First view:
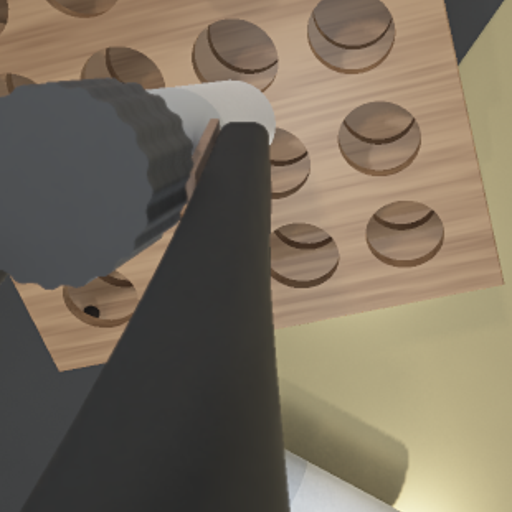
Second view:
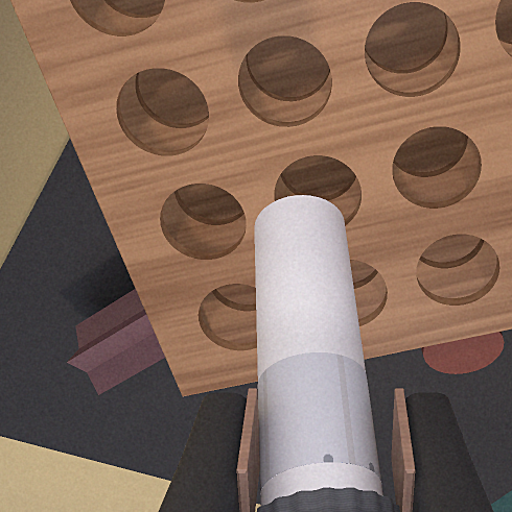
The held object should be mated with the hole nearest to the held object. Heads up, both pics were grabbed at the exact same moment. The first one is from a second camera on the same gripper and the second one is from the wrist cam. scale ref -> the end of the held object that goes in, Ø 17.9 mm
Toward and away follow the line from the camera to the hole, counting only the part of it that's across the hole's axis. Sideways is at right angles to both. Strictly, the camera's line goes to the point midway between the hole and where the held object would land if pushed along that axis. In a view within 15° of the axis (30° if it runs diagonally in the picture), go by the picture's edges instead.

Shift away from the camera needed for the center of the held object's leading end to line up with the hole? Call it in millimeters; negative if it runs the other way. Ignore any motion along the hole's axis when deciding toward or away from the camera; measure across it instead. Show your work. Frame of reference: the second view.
The second view: tip at (299, 224), hole at (317, 196)
The first view: tip at (233, 123), hole at (235, 60)
Let g be the gap along the axis, d the offset away from the second view's camera, and s the offset to the right in the second view
s ≈ -3.7 mm
In the second view it looks 5.7 mm out along the axis: 0.43 g + 0.9 d + 0.02 s = 5.7
In the first view it looks 11.7 mm out along the axis: 0.37 g - 0.84 d + 0.39 s = 11.7
Solving: g = 24.0 mm, d = -5.1 mm
=> +5.1
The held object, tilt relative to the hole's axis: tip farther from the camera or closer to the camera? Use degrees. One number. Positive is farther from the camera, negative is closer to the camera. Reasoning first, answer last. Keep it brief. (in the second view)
Tip at (299, 224)
50 mm back along its center line: (318, 459)
If it were straight, that would be at (287, 388)
The difference has a component of 83.8 px farther from the camera
At about 5.26 px/mm, that's 83.8 / 5.26 = 15.9 mm
Its rear end leans asin(15.9 / 50) = 19° that way, so its tip points closer to the camera
=> -19
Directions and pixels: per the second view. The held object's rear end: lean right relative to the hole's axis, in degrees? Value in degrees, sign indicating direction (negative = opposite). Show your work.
Tip at (299, 224)
50 mm back along its center line: (318, 459)
If it were straight, that would be at (287, 388)
The difference has a component of 34.4 px right
At about 6.86 px/mm, that's 34.4 / 6.86 = 5.0 mm
Its rear end leans asin(5.0 / 50) = 6° that way, so its tip points left
=> +6
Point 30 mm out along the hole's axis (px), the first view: (209, 111)
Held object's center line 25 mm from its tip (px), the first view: (195, 136)
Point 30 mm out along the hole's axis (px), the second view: (316, 261)
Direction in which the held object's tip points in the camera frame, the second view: [-0.08, -0.71, 0.70]
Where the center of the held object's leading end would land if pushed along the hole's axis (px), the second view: (302, 175)
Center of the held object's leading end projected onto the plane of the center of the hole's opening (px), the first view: (250, 81)
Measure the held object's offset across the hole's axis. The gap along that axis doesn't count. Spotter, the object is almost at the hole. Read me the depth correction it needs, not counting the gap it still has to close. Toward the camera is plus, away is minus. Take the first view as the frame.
+3.2 mm
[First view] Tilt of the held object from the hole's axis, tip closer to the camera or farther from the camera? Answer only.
Farther
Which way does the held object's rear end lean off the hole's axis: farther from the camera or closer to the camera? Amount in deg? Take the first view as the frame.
15° closer
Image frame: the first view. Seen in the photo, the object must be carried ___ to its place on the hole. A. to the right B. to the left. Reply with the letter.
B
